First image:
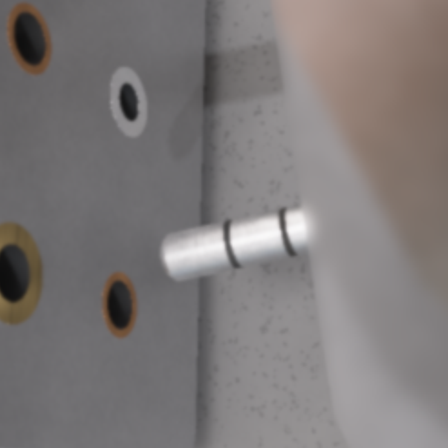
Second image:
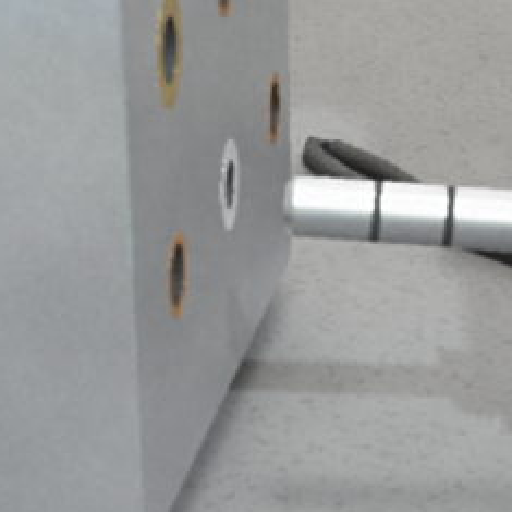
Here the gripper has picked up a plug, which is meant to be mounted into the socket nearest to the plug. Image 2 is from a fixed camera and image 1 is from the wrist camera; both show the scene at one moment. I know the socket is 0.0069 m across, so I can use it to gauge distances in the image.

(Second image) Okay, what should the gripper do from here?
Swing the plug's back end 2° up in the image and 10° toward the camera, pivoting on its tip. Move the plug 7.7 mm down in the image and 1.7 mm toward the camera. Then push it straight in.

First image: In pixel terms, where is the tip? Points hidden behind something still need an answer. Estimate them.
(167, 259)

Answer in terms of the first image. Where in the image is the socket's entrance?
(120, 304)

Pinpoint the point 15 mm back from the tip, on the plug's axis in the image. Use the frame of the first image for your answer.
(275, 234)

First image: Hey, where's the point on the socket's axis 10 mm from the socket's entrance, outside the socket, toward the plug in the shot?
(184, 299)

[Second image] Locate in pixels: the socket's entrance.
(177, 275)

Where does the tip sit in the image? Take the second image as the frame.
(284, 205)

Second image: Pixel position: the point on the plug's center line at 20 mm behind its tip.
(476, 218)

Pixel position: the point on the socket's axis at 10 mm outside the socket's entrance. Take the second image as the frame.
(271, 278)

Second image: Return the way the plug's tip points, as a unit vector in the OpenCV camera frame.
[-0.99, -0.08, 0.09]

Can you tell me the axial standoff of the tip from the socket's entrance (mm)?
10.8 mm

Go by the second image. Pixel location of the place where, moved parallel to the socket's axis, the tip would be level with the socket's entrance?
(183, 202)

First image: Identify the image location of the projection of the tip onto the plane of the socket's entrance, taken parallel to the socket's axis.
(95, 265)

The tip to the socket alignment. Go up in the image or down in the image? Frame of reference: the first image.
down

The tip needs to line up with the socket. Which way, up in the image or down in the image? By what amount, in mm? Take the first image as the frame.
down, 5.6 mm
